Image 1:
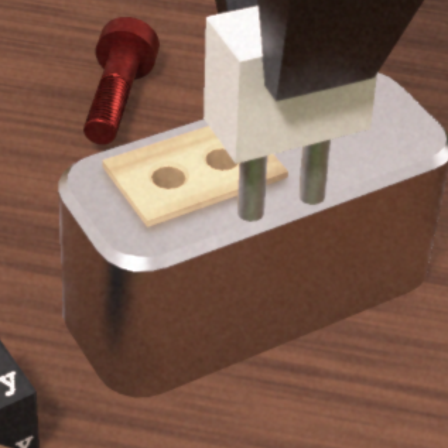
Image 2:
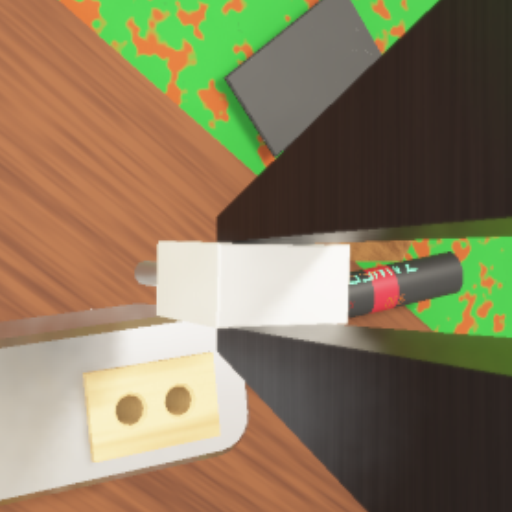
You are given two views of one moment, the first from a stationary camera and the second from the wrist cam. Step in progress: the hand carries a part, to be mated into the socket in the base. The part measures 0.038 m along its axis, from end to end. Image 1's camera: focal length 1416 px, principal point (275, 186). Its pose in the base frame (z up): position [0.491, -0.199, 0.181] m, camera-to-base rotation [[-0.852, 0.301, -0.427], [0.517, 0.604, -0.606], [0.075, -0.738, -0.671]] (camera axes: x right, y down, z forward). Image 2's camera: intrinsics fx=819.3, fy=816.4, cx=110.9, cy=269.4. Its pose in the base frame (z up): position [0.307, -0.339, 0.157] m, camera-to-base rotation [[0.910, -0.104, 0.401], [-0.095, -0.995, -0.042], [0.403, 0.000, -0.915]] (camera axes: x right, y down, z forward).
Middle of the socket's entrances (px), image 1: (195, 165)
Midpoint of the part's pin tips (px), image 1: (281, 204)
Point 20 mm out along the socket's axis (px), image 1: (199, 85)
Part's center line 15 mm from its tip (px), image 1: (286, 137)
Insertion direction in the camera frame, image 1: [-0.08, 0.74, 0.67]
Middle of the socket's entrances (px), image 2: (155, 405)
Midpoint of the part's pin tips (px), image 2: (172, 272)
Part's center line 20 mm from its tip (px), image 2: (225, 278)
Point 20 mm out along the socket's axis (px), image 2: (201, 421)
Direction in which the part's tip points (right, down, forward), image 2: [-0.40, -0.05, 0.91]
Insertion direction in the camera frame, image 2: [-0.40, 0.00, 0.92]
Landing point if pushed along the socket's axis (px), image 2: (141, 272)
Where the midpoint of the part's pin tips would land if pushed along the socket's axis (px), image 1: (275, 260)

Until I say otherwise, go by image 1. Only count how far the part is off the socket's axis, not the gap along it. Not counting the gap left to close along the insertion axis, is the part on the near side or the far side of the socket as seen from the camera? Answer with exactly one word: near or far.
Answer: near

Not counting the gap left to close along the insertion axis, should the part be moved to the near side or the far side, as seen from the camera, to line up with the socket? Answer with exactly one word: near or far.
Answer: far

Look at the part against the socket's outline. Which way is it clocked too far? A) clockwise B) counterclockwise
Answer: A

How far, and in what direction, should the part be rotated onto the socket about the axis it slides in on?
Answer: 6 degrees counterclockwise

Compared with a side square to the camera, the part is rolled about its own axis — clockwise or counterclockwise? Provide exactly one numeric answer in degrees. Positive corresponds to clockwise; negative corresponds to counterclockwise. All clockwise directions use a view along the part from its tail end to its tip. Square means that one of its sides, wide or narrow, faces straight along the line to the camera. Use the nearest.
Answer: -28

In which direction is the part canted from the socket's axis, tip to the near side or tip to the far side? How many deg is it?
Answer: 2° to the near side

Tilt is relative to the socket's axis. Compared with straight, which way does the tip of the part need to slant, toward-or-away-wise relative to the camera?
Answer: Away from the camera

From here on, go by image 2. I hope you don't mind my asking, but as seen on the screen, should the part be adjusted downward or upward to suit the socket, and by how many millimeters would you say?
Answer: Downward, 28 mm

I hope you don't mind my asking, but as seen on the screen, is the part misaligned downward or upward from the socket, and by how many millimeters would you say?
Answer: Upward, 28 mm

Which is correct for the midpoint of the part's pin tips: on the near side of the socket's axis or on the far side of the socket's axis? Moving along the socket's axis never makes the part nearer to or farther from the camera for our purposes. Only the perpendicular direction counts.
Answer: Near side

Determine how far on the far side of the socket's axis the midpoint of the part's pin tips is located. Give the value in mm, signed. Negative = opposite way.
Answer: -9
